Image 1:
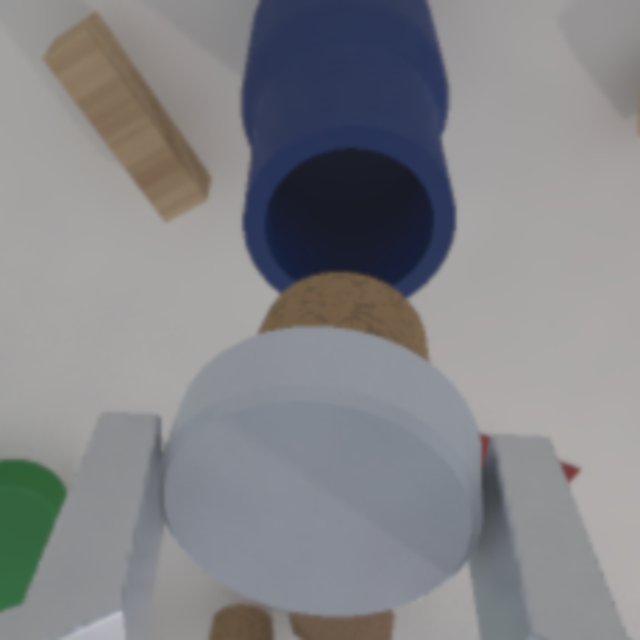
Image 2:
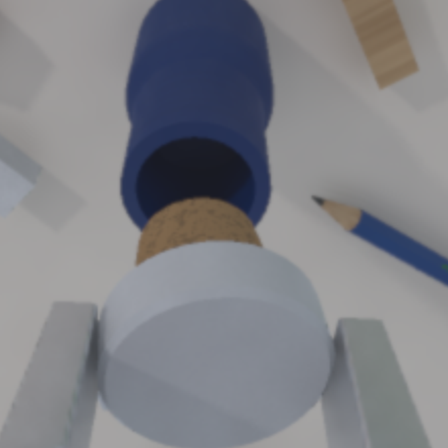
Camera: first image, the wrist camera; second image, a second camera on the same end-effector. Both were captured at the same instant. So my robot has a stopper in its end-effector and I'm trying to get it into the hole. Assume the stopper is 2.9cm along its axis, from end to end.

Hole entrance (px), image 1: (348, 227)
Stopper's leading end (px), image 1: (343, 343)
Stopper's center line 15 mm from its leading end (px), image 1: (330, 425)
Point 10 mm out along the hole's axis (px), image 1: (350, 267)
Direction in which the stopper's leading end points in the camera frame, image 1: [0.15, -0.65, 0.75]
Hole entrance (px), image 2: (195, 191)
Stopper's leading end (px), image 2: (198, 249)
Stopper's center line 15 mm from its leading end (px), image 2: (207, 311)
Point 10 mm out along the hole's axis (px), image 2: (194, 221)
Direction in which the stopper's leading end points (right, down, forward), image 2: [-0.07, -0.67, 0.74]
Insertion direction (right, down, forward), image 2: [0.04, -0.66, 0.75]
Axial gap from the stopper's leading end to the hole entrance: 22.5 mm
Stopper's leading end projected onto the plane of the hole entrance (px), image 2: (200, 178)
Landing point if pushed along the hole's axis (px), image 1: (340, 245)
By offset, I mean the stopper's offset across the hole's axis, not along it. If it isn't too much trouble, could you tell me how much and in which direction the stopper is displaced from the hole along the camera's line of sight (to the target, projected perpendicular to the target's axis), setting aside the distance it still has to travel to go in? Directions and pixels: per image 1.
2.8 mm away from the camera
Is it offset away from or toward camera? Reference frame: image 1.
Away
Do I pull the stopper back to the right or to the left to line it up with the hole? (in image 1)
right
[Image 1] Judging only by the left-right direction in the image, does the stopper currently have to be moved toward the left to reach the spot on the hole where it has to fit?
No
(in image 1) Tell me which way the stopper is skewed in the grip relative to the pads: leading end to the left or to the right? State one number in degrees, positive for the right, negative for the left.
6
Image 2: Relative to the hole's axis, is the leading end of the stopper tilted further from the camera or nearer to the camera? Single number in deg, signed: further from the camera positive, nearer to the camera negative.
0
